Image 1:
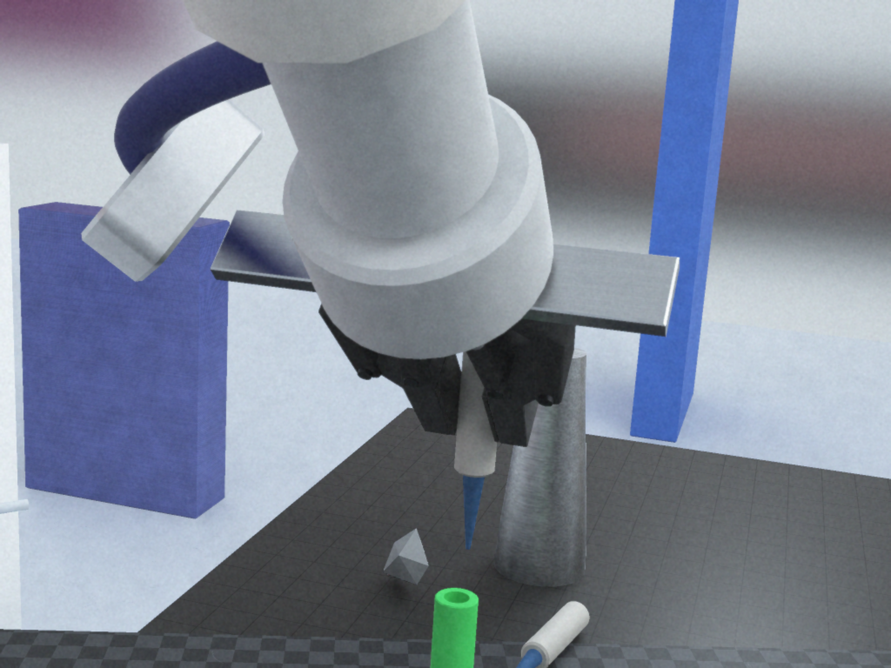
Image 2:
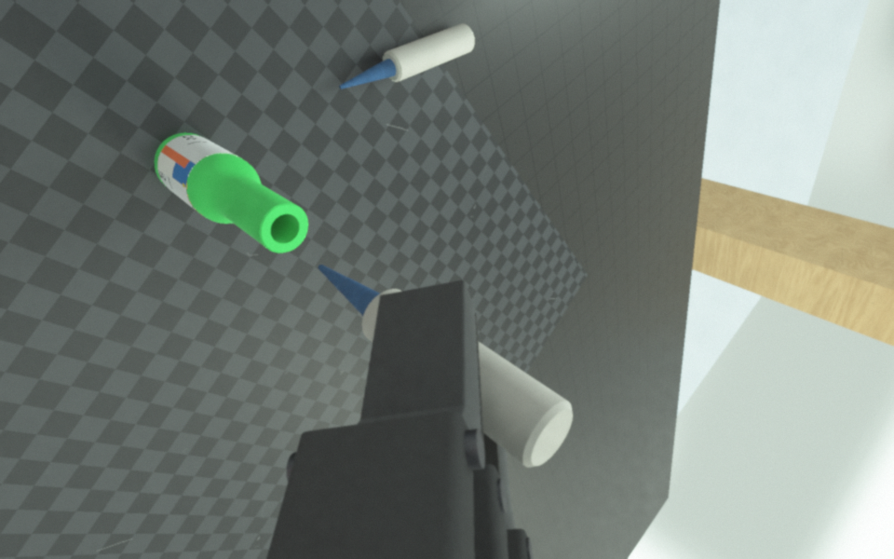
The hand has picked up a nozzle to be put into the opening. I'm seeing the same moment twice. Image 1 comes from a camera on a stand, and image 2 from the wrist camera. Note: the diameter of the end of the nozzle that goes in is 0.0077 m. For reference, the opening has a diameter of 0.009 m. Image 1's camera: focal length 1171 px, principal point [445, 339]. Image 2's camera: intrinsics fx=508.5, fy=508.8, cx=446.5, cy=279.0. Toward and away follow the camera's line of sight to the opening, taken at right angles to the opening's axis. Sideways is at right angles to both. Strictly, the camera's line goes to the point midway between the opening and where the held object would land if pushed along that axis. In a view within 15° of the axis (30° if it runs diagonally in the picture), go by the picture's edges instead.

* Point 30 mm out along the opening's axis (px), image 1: [462, 515]
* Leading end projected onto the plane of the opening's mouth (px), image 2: [284, 242]
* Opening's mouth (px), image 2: [285, 228]
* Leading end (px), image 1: [467, 548]
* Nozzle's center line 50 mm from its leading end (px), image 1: [479, 407]
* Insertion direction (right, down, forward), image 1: [-0.06, 0.97, 0.24]
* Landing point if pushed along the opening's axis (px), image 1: [464, 601]
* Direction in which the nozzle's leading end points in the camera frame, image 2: [-0.68, -0.40, 0.62]
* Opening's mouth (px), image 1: [456, 597]

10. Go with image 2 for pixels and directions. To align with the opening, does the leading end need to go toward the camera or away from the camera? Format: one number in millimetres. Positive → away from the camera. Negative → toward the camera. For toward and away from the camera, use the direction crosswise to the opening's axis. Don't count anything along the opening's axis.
-2.5

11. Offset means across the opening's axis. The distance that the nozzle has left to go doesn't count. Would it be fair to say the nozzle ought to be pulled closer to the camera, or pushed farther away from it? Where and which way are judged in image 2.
pulled
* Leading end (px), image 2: [320, 267]

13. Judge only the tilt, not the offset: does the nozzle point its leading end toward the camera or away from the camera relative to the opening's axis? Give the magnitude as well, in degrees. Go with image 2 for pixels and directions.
0 degrees
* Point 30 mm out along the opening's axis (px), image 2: [343, 268]
